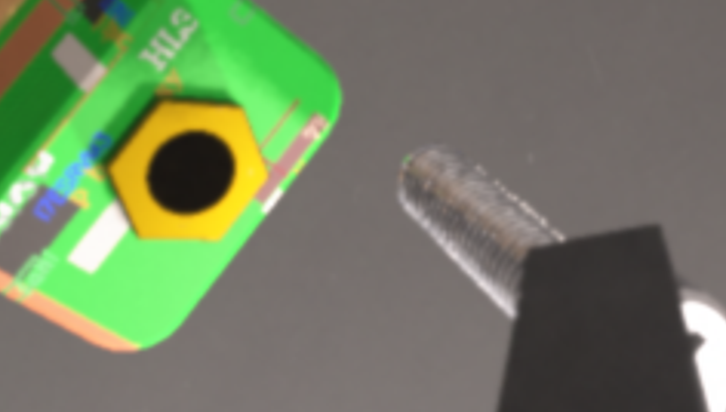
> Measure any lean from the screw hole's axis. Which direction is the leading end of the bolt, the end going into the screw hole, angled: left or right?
right
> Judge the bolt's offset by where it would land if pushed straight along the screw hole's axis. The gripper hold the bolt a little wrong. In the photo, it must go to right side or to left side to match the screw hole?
Left side
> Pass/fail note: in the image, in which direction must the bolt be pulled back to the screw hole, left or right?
Left
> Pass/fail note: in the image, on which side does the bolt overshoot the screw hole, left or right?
Right
